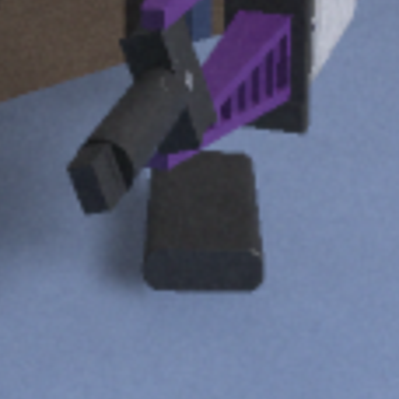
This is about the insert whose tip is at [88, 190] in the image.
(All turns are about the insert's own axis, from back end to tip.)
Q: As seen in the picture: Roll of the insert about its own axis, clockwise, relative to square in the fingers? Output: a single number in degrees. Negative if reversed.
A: -18
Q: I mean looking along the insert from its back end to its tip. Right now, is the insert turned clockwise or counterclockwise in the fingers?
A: clockwise
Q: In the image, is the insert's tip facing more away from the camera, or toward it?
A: toward
